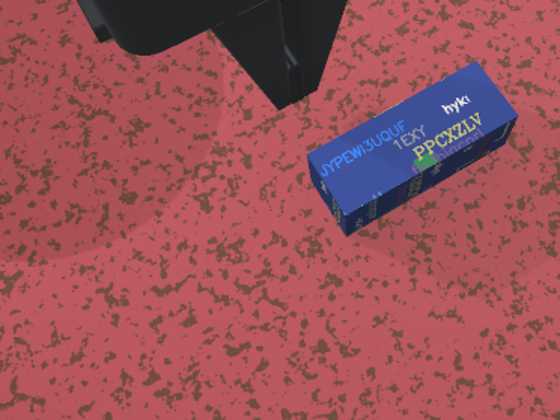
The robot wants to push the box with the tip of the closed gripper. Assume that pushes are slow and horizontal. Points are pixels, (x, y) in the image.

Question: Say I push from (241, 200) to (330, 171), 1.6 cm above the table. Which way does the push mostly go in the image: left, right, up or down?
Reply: right

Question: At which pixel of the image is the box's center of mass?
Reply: (411, 149)

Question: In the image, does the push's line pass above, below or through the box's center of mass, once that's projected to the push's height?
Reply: Through it

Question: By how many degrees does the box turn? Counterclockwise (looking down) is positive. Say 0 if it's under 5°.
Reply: 0
